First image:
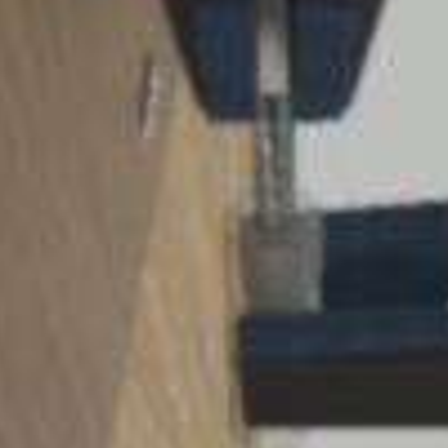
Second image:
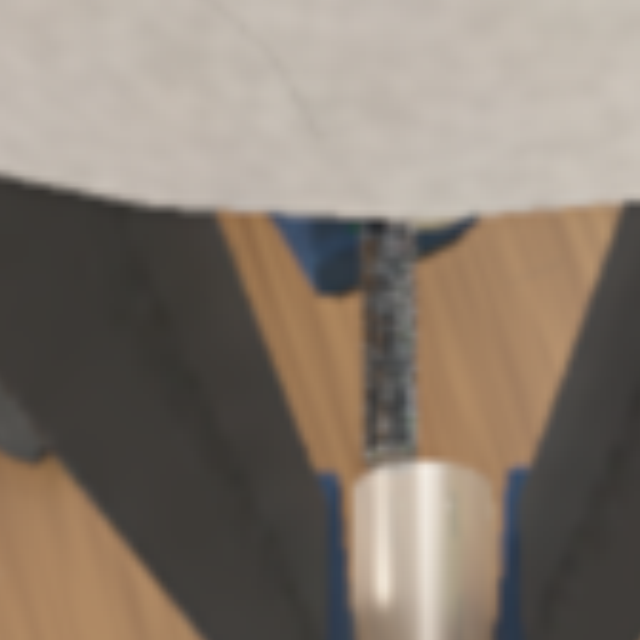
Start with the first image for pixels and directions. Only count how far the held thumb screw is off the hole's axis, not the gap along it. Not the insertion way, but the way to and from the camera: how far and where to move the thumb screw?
2.8 mm farther from the camera

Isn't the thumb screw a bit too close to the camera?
Yes

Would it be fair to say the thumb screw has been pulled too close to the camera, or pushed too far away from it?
pulled
